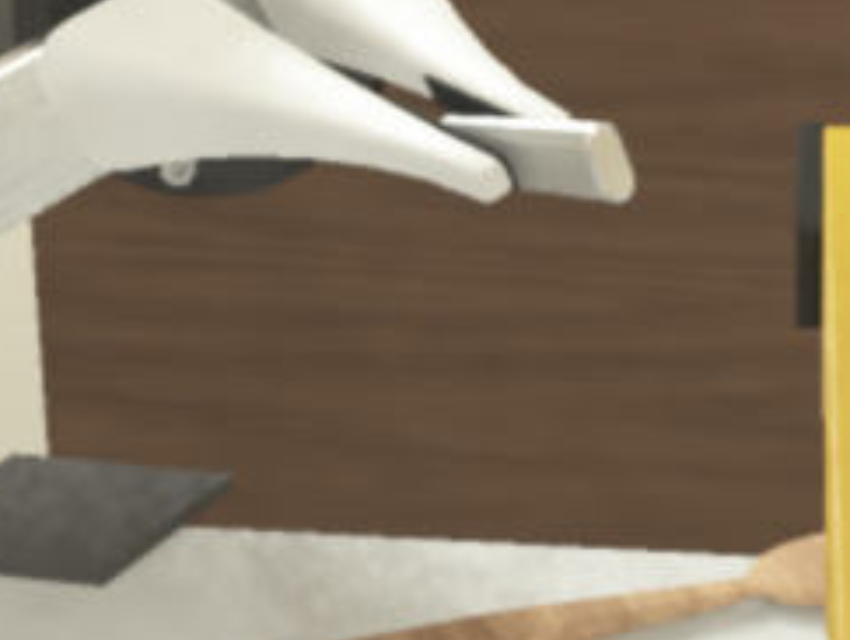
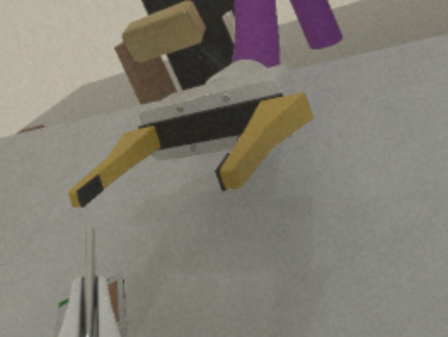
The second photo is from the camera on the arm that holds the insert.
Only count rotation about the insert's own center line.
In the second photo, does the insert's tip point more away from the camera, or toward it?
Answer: away
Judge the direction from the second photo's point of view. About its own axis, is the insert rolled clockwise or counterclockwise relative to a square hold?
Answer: counterclockwise
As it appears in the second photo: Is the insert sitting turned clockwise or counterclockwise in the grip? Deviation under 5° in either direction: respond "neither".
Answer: counterclockwise
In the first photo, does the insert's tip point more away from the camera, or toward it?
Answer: toward
